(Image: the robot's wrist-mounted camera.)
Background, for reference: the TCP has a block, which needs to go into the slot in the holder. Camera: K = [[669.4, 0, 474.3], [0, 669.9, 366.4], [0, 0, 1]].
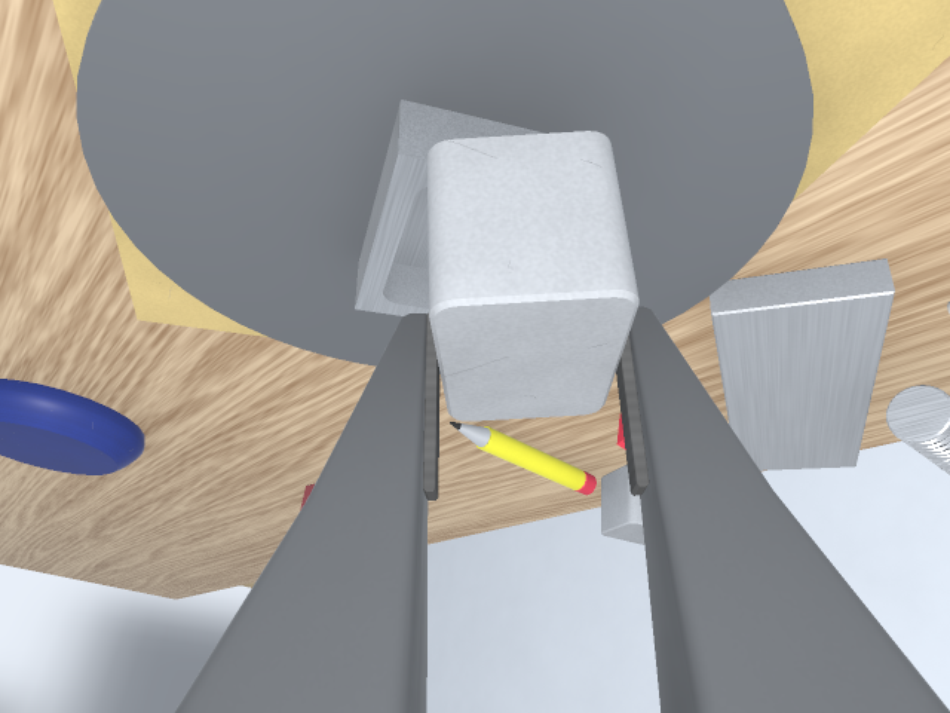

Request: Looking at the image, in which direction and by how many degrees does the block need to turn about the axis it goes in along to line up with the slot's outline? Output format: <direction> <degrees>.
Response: clockwise 19.5
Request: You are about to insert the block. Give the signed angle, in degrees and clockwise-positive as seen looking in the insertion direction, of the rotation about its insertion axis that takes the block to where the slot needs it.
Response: +19.5°
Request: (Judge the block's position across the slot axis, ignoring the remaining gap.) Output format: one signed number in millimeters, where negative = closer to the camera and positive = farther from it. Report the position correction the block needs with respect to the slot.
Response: 29
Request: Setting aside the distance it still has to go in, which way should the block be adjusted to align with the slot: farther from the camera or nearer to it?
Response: Farther
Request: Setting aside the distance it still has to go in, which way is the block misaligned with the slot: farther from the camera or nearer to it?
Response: Nearer
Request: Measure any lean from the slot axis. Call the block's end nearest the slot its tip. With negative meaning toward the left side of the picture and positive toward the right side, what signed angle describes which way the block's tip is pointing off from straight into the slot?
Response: -1.7°
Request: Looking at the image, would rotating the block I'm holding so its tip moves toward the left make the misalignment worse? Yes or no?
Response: Yes
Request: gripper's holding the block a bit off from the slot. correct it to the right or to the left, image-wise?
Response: to the left
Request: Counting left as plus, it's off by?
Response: -11 mm
